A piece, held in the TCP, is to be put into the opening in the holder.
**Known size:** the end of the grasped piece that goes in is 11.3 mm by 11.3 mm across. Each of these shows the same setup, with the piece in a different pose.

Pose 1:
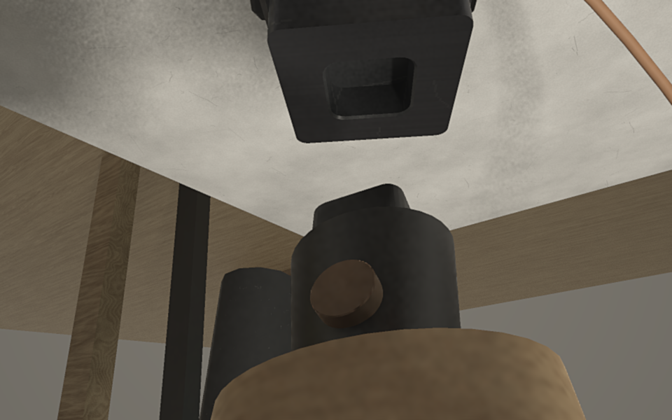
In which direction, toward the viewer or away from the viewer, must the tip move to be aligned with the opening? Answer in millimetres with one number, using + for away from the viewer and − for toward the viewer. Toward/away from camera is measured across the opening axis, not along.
-1.5
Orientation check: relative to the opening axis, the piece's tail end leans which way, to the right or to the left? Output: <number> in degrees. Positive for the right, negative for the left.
0
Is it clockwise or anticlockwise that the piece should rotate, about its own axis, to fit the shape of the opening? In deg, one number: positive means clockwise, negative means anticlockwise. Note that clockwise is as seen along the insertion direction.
+19
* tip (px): x=369, y=224
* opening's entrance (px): x=370, y=91
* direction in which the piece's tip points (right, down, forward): [0.03, -0.64, 0.77]

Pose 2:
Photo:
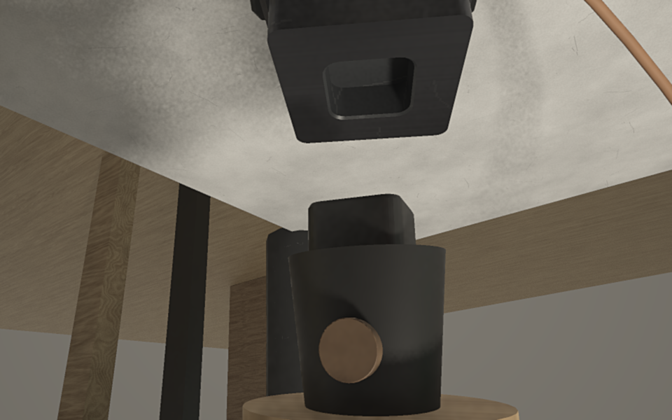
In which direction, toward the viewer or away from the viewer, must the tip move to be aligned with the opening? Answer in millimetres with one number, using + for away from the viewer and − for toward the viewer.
0.0
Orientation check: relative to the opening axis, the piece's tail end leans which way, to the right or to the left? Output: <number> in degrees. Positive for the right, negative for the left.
0
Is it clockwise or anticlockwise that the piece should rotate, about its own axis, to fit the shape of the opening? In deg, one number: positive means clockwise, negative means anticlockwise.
+15
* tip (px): x=362, y=208
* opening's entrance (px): x=370, y=91
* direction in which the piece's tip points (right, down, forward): [-0.03, -0.97, 0.24]

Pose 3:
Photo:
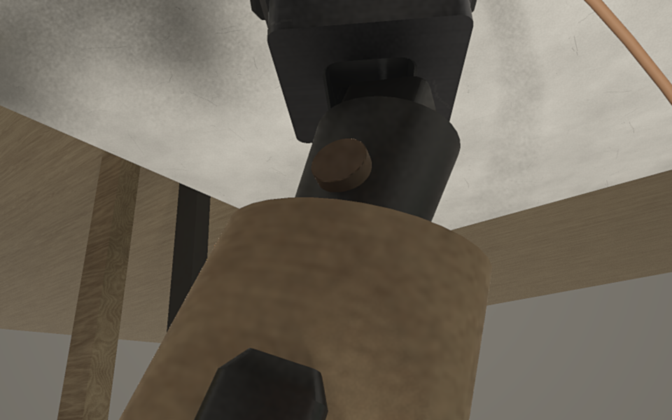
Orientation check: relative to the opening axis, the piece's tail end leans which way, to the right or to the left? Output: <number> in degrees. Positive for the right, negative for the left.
-18
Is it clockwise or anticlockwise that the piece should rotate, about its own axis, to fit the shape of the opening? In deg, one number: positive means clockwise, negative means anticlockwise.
+18
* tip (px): x=396, y=111
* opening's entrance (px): x=370, y=91
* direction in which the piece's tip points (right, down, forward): [0.32, -0.79, 0.52]

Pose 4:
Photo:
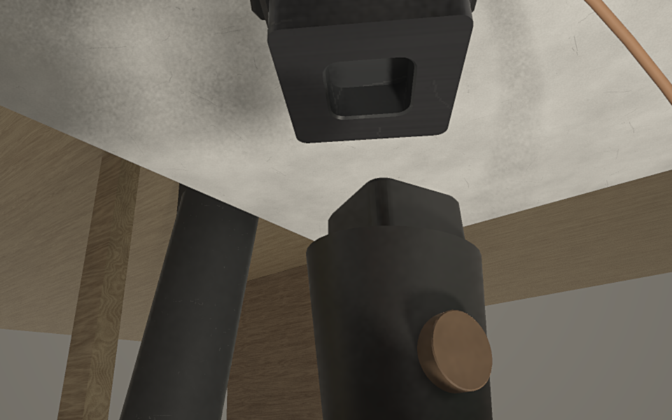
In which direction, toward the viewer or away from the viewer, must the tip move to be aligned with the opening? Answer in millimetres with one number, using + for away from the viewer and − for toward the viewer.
+5.3
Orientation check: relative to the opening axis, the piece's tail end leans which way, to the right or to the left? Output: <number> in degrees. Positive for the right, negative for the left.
0
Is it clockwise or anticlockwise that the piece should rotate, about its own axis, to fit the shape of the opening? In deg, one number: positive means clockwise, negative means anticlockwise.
-33
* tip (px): x=391, y=209
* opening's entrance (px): x=370, y=91
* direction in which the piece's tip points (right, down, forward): [-0.02, -0.88, 0.48]

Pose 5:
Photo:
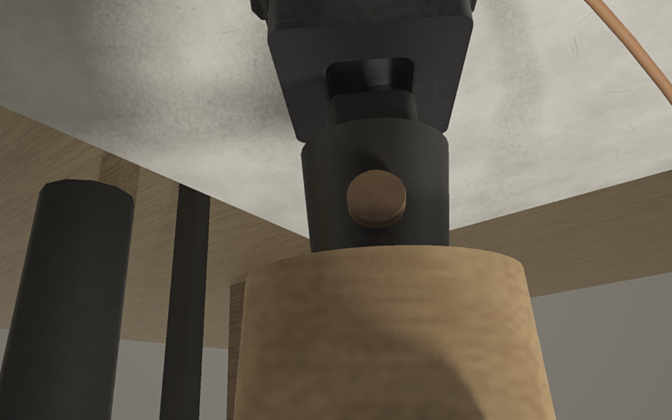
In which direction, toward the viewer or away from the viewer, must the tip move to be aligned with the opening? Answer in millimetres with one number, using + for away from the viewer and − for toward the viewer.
-0.2
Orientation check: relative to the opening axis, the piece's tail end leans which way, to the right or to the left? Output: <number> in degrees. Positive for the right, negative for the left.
0
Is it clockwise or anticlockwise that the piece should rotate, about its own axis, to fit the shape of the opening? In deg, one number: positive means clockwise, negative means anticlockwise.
+1
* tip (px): x=371, y=119
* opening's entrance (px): x=370, y=91
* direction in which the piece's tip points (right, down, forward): [-0.01, -0.89, 0.46]

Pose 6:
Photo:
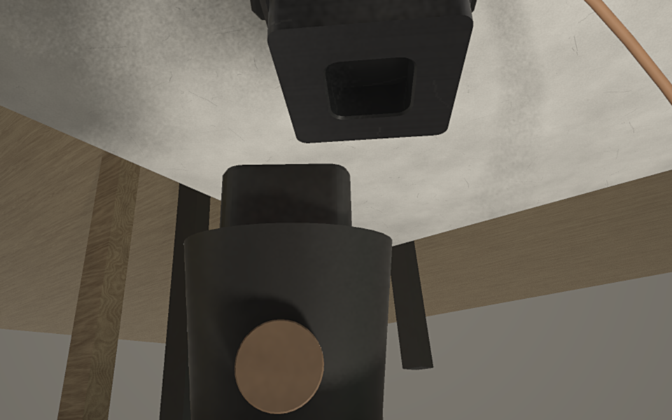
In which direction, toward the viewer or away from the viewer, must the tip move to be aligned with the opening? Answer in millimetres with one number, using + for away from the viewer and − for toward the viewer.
+11.6
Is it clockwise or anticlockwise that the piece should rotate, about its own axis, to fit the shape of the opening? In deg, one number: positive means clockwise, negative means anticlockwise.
-6
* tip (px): x=290, y=186
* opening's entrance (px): x=370, y=91
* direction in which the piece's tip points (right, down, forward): [-0.02, -0.95, 0.30]

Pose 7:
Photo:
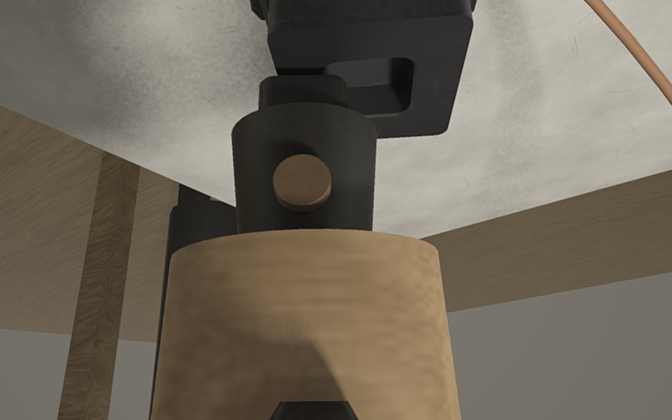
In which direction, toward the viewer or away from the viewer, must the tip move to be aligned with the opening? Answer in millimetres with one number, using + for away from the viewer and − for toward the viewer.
+0.4
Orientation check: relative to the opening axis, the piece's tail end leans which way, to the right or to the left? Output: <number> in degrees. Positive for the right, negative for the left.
+1
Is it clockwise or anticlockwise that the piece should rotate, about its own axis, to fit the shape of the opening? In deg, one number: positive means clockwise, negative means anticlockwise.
-6
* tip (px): x=304, y=102
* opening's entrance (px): x=370, y=91
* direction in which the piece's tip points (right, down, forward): [-0.04, -0.91, 0.41]

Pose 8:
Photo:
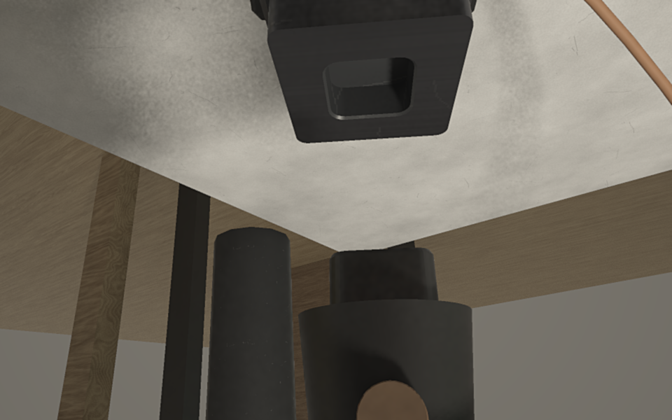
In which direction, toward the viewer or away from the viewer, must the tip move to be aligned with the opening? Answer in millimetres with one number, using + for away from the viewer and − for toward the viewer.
0.0
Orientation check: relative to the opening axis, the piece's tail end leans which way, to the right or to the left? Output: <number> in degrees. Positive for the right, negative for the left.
0
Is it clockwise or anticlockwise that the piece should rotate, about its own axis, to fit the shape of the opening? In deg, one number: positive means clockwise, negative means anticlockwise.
0
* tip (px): x=380, y=263
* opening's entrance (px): x=370, y=91
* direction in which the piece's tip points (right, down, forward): [-0.02, -0.91, 0.41]
